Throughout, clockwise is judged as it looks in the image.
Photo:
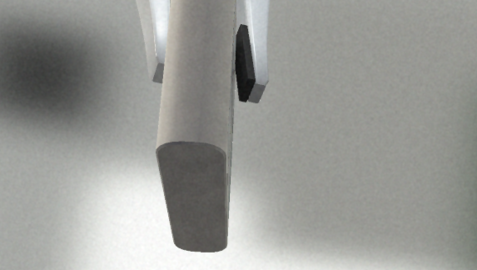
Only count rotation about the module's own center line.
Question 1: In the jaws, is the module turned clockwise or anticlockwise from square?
Anticlockwise
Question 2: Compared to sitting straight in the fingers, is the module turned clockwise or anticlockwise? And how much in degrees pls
18° anticlockwise
